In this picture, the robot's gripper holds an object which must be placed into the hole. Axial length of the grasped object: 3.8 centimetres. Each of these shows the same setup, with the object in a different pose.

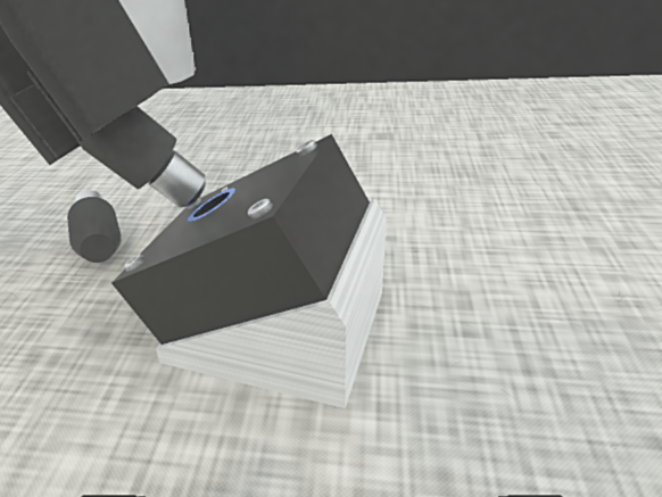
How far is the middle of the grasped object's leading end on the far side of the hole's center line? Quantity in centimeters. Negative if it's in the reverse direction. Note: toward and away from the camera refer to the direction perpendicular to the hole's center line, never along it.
+0.3
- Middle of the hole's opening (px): [211, 204]
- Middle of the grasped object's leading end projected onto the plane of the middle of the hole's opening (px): [204, 206]
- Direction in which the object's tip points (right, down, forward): [0.71, 0.54, 0.45]
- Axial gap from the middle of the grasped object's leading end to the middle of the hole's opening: 0.4 cm

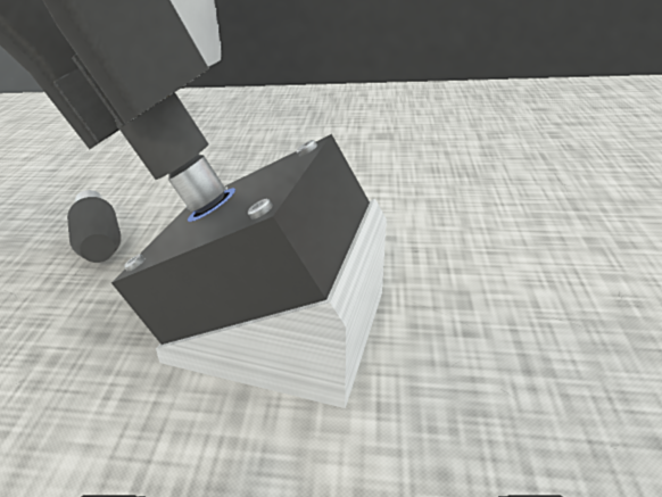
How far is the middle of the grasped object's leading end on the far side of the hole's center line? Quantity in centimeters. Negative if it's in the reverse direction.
0.0
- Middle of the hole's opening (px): [211, 204]
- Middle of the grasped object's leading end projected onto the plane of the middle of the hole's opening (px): [211, 204]
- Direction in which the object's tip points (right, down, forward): [0.52, 0.79, 0.33]
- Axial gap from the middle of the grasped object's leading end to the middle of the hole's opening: 0.0 cm

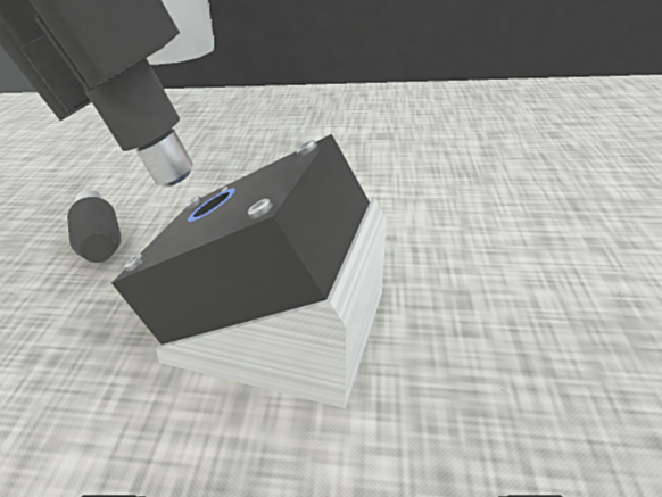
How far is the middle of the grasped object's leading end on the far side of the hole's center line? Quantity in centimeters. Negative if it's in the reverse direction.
+0.3
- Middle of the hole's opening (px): [211, 204]
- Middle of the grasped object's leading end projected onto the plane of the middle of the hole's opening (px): [199, 210]
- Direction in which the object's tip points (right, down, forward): [0.42, 0.78, 0.47]
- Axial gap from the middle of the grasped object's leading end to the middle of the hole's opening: 1.1 cm
